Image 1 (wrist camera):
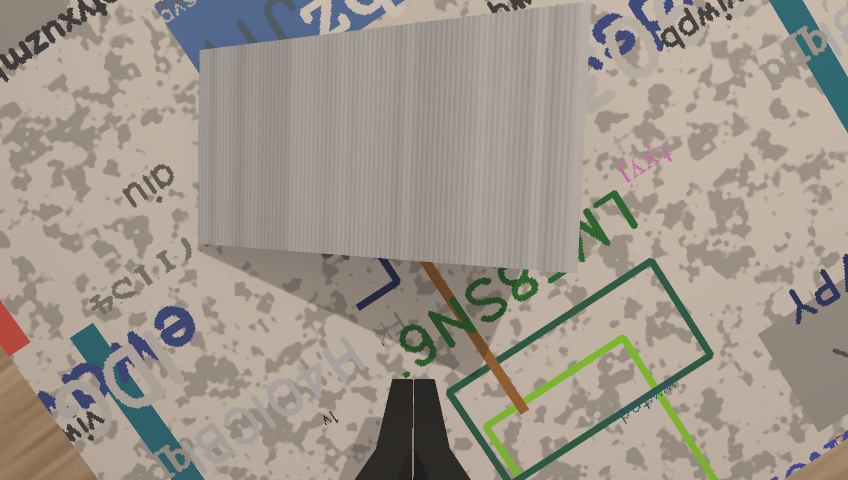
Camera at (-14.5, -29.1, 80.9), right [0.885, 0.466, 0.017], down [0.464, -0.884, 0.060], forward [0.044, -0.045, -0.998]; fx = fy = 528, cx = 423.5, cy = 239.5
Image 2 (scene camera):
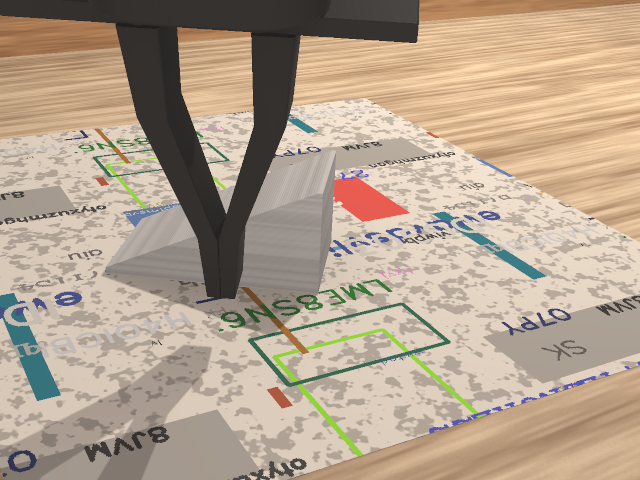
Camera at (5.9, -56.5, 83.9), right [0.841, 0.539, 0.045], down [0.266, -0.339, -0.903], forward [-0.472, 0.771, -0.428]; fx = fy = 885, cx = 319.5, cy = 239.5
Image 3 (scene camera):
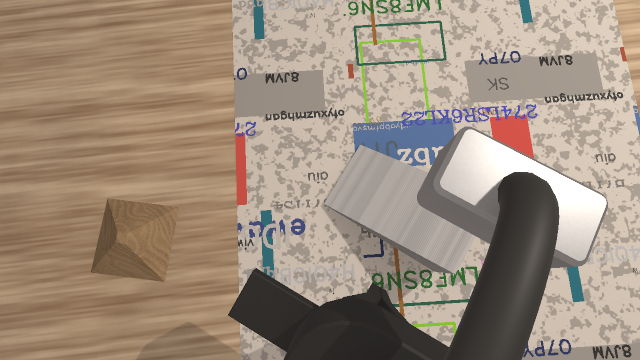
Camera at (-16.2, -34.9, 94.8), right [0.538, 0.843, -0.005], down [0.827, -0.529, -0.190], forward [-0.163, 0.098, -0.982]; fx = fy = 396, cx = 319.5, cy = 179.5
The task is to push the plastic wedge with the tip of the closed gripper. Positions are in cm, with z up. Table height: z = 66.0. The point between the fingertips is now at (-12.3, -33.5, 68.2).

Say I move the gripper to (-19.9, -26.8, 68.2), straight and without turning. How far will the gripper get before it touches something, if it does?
About 3.3 cm
